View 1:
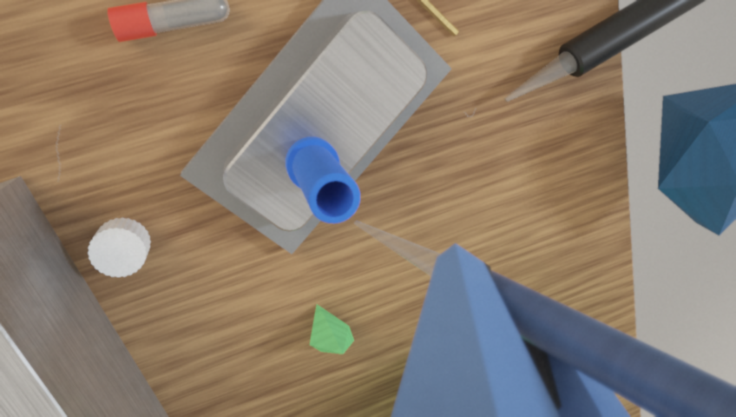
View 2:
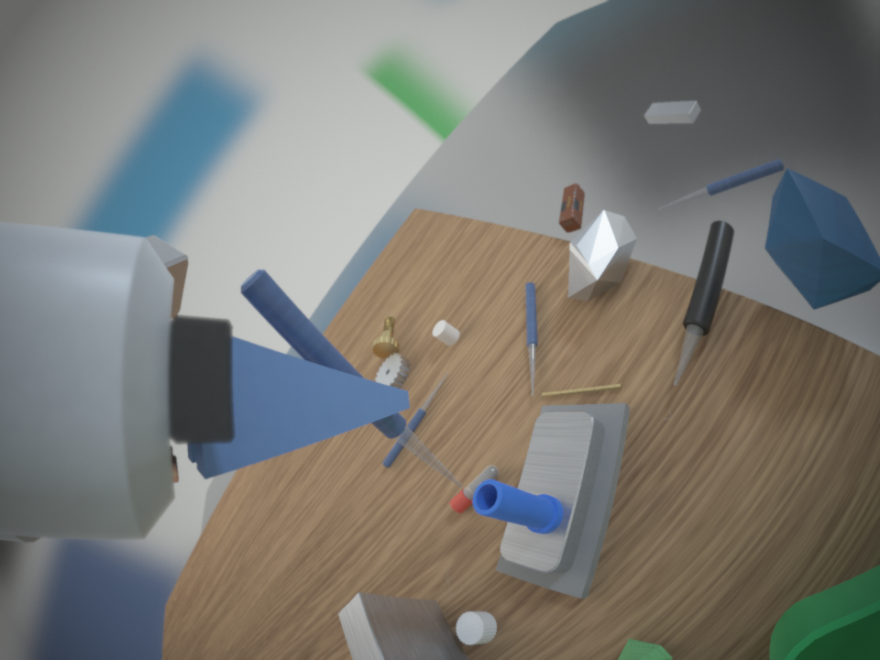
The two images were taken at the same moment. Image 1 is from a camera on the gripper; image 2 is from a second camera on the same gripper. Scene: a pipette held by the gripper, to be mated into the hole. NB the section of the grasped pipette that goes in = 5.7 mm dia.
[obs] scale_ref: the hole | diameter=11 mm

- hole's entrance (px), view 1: (334, 199)
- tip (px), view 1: (356, 222)
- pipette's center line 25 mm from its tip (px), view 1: (411, 252)
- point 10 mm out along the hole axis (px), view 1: (342, 210)
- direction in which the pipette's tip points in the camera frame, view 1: [-0.50, -0.23, 0.83]
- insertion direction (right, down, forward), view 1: [-0.25, -0.32, 0.92]
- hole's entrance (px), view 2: (486, 497)
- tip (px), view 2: (461, 486)
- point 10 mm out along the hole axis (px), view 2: (469, 491)
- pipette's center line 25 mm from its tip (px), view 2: (423, 453)
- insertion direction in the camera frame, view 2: [0.71, 0.50, 0.50]
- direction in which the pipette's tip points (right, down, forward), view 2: [0.51, 0.69, 0.51]
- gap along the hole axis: 17.4 mm
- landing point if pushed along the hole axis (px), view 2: (491, 496)
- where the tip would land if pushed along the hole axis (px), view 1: (342, 202)
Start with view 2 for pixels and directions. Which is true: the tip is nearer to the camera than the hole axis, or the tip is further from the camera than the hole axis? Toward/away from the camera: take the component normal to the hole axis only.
nearer
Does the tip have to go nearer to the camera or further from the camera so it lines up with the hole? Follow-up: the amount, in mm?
2.3 mm further
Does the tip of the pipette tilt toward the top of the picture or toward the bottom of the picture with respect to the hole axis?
down
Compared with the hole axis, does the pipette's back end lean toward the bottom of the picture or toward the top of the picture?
up
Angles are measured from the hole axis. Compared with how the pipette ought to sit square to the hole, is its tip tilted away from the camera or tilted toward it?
Away from the camera
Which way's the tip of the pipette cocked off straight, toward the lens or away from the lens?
Away
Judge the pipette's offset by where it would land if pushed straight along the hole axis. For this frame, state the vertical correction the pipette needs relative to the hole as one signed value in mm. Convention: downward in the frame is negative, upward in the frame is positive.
-0.8 mm
